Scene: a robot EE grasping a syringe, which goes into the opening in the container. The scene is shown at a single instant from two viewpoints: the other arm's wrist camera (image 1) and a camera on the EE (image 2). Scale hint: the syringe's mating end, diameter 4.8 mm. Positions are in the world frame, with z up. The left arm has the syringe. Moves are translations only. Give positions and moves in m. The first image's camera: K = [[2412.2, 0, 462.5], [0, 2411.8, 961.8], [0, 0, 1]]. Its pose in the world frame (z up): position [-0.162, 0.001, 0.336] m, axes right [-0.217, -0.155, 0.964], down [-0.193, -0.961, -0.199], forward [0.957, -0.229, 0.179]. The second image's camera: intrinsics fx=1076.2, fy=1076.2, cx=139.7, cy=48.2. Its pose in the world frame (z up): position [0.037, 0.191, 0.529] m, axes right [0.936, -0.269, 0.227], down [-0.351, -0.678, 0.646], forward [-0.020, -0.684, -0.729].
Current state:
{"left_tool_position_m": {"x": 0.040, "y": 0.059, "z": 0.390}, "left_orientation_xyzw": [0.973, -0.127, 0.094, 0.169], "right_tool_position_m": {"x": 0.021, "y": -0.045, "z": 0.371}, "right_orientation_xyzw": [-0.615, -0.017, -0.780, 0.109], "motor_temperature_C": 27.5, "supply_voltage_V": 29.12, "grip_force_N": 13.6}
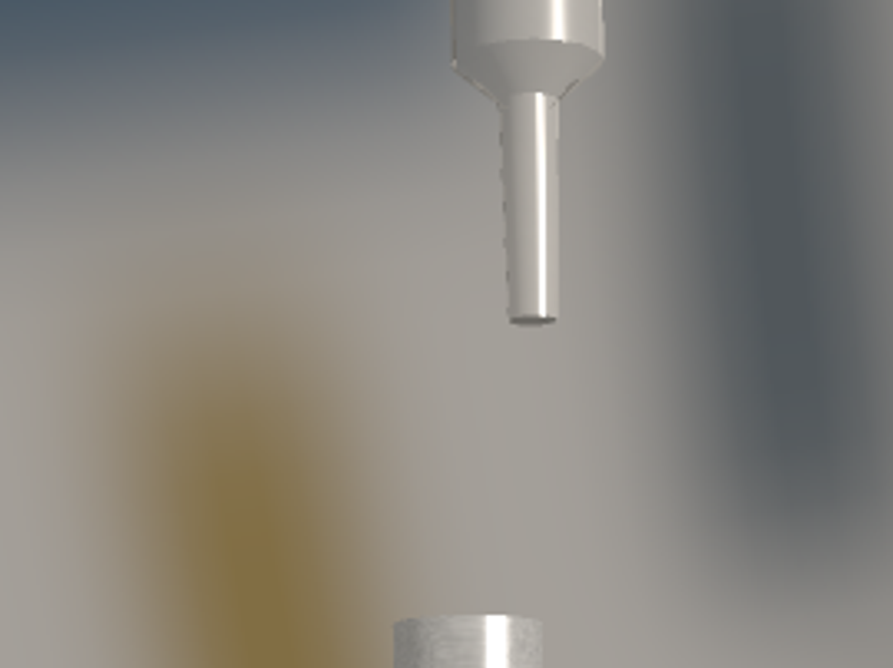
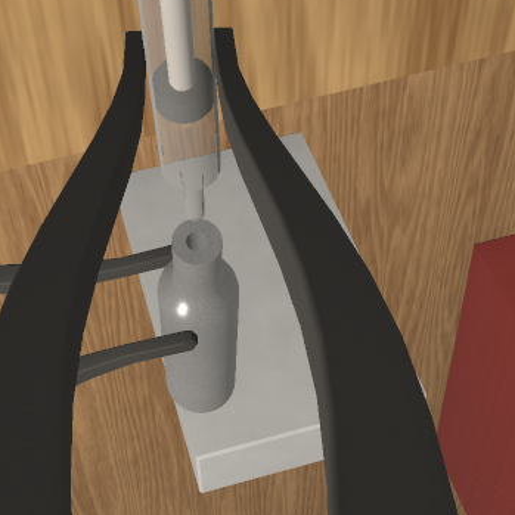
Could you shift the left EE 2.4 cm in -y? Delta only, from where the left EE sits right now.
{"x": 0.000, "y": -0.024, "z": 0.000}
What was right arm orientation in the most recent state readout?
[-0.615, -0.017, -0.780, 0.109]
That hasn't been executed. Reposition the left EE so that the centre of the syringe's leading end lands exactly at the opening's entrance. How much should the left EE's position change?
{"x": -0.003, "y": -0.023, "z": -0.010}
